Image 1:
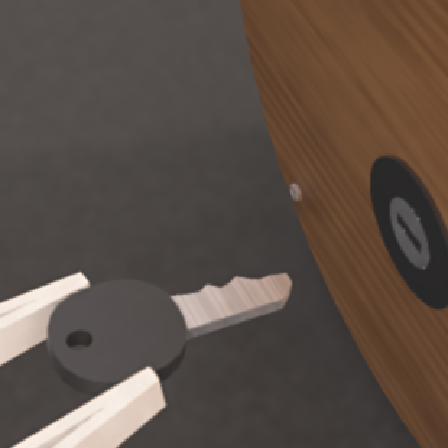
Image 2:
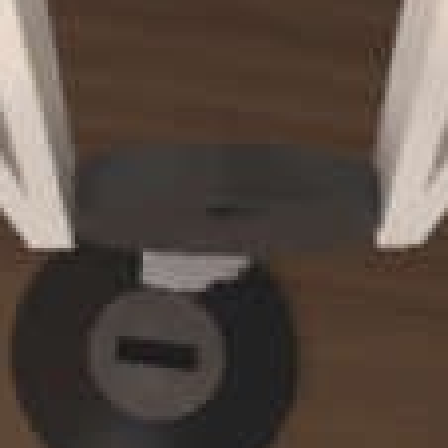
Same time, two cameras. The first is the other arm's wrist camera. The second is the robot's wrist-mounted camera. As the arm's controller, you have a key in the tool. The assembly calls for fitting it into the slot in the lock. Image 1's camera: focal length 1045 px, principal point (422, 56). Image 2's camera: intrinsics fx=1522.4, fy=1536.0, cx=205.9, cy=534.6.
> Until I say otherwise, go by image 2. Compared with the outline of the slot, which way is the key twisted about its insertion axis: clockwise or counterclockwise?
It's twisted counterclockwise.

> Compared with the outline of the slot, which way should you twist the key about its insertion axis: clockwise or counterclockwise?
Twist it clockwise.

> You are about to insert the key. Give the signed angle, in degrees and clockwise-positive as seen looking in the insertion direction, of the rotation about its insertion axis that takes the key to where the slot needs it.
+6°

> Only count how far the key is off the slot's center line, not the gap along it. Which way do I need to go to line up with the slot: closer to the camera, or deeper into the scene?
Deeper into the scene.

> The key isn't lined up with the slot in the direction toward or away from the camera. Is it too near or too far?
Too near

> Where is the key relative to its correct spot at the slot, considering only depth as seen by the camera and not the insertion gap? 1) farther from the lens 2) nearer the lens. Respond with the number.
2

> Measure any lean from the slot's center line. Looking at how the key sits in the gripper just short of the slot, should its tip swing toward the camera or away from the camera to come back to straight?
Its tip should swing 12° toward the camera.

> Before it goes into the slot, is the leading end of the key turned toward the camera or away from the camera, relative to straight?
away

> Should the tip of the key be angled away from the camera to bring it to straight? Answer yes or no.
no
